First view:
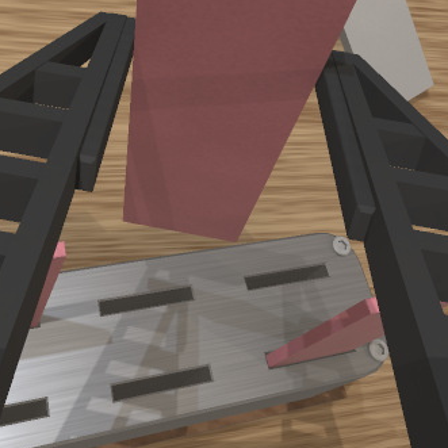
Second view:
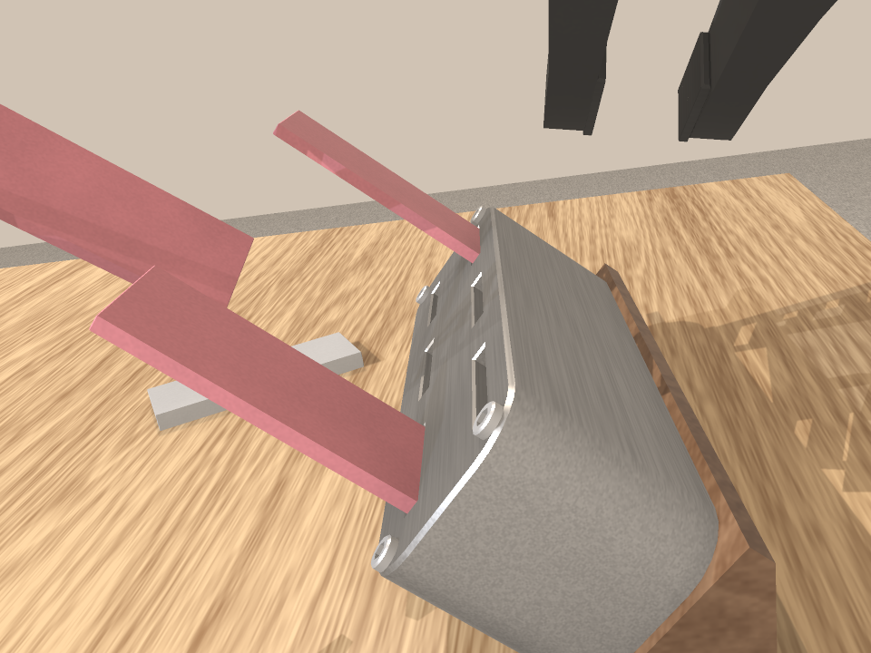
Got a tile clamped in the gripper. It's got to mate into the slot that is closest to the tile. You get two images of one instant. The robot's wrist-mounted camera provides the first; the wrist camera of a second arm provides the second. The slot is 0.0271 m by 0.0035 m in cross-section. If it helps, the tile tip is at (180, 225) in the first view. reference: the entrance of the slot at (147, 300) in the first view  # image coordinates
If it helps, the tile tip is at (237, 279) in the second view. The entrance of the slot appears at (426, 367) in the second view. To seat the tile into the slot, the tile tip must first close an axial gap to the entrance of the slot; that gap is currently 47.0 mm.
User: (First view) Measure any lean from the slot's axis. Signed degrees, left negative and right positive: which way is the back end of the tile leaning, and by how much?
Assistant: -10°

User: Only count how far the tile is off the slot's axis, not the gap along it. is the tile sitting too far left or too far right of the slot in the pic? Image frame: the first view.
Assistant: too far left

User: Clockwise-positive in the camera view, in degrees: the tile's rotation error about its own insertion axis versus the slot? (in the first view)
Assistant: 21°

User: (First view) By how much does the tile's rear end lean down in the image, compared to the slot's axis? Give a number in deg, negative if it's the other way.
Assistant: +1

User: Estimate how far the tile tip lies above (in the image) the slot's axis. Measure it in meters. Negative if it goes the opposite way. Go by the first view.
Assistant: +0.005

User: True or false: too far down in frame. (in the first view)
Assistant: False

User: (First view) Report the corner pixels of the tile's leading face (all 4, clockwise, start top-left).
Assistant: (124, 209), (237, 229), (236, 242), (122, 221)

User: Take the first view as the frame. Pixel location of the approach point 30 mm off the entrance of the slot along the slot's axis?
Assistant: (173, 268)

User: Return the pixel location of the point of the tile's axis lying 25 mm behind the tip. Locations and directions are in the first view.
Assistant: (190, 185)

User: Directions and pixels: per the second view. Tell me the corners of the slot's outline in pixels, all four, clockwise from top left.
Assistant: (432, 340), (428, 387), (419, 399), (425, 350)

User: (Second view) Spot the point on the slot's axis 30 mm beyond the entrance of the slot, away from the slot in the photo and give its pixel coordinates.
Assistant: (315, 299)

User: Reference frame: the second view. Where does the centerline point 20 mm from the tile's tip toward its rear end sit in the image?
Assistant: (152, 236)

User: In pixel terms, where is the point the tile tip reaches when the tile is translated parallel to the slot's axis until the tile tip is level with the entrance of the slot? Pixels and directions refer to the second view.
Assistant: (414, 387)

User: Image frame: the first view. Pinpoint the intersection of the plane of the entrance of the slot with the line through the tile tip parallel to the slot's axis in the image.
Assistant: (138, 282)

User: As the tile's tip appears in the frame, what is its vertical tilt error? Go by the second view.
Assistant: Tip tilted up

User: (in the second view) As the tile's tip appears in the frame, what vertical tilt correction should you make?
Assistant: Tip tilted down
